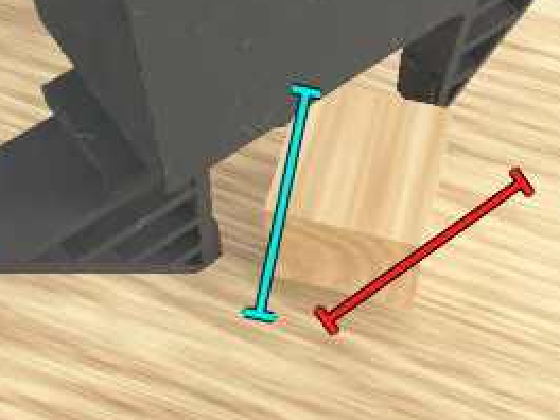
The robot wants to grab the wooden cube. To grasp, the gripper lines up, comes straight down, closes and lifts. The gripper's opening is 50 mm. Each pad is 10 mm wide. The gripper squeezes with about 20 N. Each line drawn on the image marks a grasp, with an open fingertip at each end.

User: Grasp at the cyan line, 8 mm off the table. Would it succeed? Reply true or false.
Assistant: true
